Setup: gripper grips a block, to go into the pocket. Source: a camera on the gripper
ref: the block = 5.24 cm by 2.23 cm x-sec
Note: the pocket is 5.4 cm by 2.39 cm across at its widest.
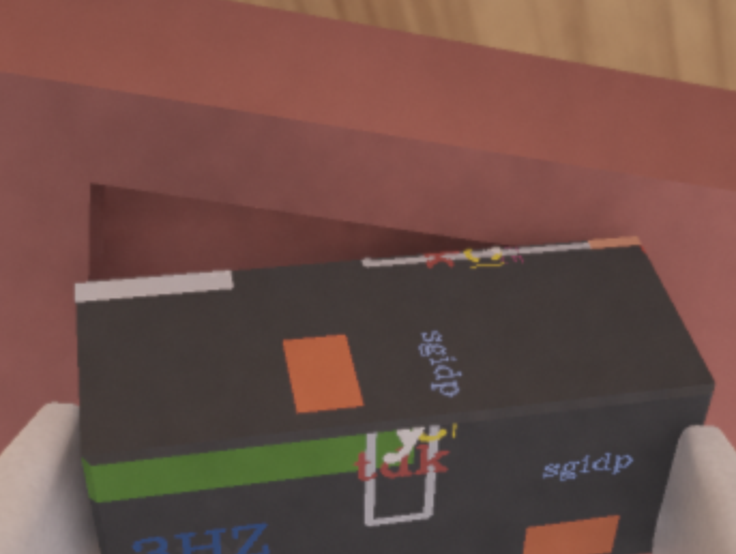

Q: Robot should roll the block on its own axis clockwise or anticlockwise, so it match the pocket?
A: clockwise
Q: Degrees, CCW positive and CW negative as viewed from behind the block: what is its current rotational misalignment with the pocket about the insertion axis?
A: 8°
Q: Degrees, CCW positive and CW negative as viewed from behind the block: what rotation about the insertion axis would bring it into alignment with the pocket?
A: -8°
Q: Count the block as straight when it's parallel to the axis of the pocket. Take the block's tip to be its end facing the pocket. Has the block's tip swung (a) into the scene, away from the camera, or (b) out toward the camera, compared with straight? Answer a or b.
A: b
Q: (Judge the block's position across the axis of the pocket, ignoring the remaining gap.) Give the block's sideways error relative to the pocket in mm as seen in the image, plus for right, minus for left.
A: +0.7 mm
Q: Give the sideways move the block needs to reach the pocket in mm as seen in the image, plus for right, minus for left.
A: -0.7 mm
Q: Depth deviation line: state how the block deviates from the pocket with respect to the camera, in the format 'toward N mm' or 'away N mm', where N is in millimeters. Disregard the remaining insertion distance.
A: toward 1.3 mm
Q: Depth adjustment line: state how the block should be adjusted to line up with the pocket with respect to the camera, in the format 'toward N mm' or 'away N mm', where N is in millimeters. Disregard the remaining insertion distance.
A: away 1.3 mm
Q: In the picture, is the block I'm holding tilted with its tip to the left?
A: Yes
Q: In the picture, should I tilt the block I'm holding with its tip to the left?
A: No
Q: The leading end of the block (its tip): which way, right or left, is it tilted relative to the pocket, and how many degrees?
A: Left, 11°
